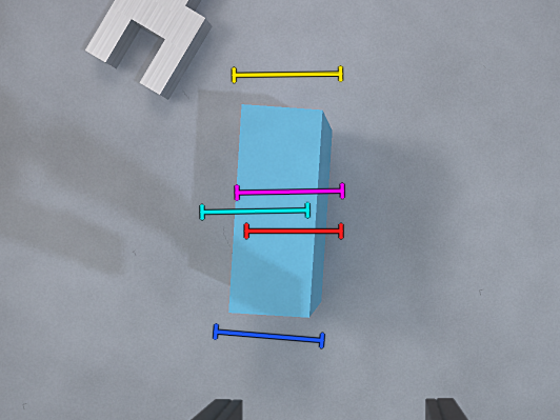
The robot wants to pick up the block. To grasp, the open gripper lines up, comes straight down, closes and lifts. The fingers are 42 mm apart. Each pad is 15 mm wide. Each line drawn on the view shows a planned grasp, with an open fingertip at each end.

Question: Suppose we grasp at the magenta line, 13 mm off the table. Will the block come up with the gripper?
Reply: Yes
